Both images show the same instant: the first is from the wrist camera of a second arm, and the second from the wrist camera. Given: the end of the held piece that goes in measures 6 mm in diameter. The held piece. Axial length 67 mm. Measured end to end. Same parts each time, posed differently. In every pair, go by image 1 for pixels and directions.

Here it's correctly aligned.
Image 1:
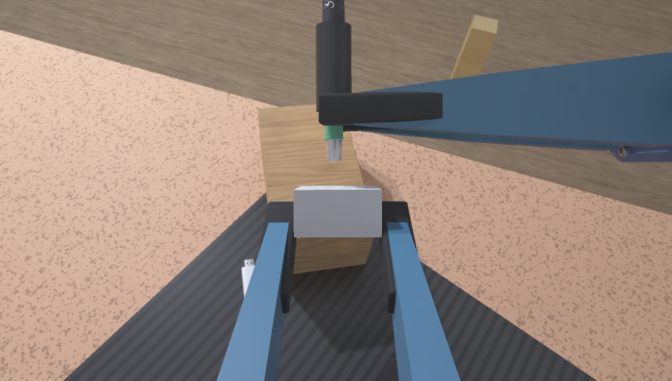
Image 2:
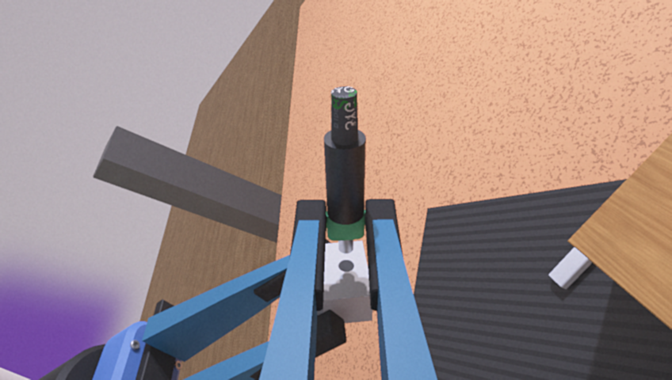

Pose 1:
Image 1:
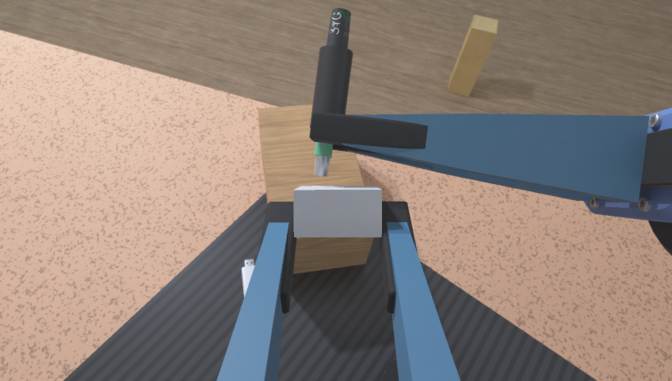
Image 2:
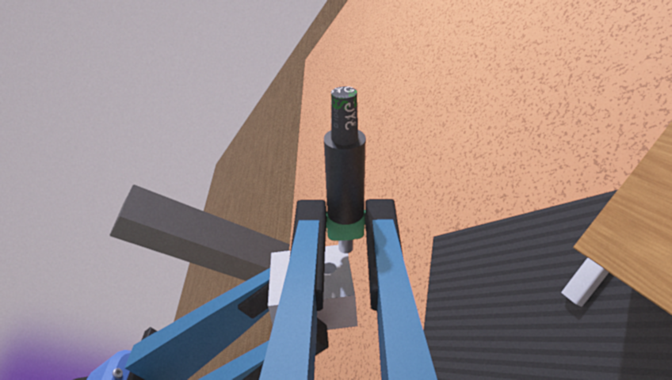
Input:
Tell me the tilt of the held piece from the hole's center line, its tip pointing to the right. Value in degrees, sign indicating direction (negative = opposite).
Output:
-8
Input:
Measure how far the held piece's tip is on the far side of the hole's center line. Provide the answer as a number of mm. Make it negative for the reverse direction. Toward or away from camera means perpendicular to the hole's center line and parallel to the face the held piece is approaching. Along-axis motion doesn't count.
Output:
7.9
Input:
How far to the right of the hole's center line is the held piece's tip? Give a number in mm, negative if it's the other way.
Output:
-5.4

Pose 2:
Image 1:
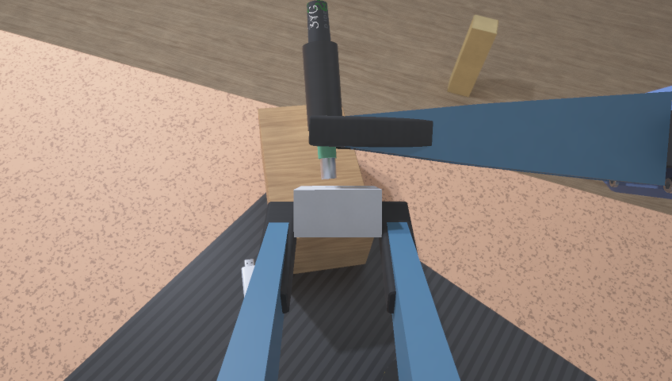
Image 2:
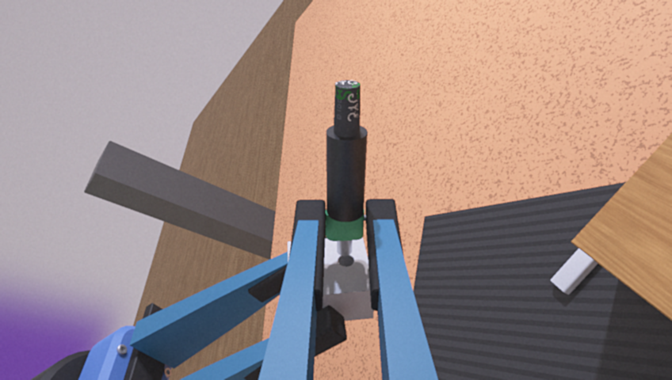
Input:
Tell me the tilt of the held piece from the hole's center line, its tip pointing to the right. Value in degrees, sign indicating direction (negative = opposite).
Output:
4
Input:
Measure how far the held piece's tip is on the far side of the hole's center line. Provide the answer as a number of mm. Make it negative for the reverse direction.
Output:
-0.4
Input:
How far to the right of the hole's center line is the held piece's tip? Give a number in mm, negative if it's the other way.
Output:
-1.9

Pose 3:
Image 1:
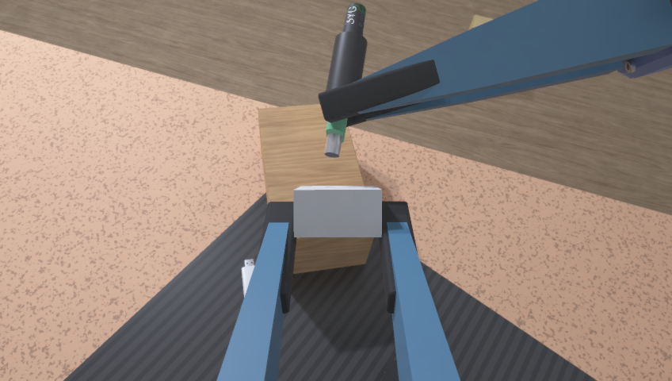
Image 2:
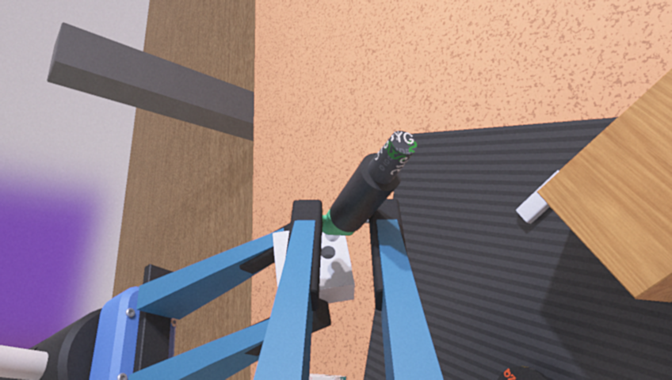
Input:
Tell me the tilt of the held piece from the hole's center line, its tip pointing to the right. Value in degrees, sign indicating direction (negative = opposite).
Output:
-9
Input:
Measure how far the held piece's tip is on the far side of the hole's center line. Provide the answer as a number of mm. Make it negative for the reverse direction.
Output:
1.8
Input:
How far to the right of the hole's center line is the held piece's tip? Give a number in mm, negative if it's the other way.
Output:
-0.9

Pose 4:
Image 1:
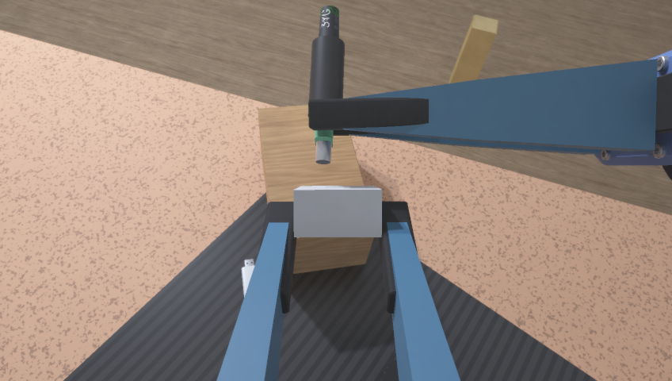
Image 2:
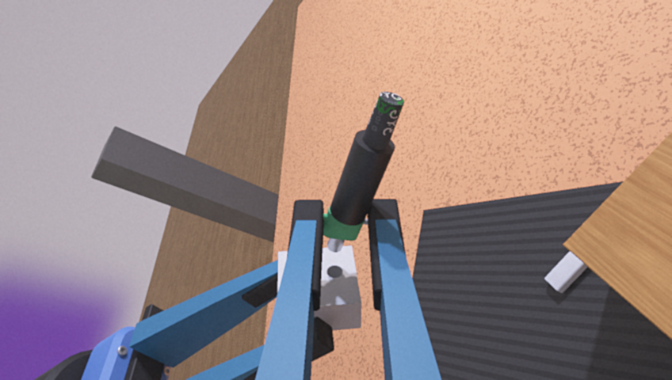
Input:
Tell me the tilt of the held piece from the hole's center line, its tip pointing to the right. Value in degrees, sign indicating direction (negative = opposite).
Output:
-3
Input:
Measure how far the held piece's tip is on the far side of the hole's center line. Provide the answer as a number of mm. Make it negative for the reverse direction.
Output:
0.5
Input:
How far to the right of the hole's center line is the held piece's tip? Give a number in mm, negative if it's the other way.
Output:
-4.3

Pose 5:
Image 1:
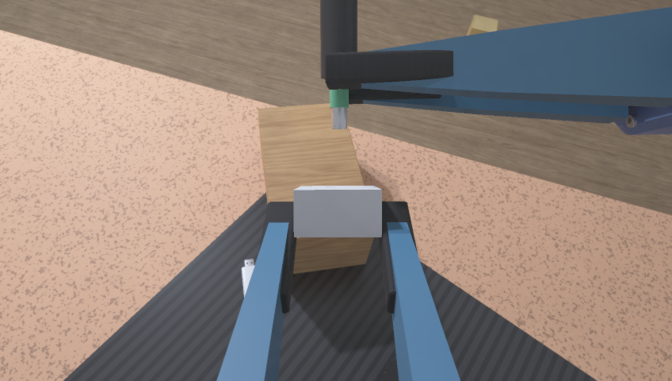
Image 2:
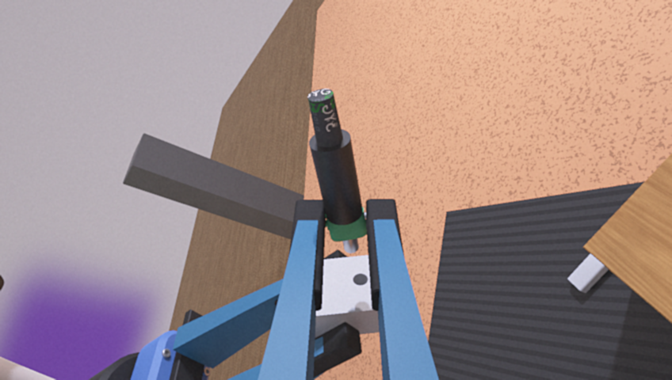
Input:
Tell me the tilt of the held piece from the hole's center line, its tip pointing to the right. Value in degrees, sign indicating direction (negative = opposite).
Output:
0
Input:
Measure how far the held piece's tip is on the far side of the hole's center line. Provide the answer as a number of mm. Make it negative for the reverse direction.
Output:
-2.7
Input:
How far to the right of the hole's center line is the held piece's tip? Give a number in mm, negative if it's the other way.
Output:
2.0
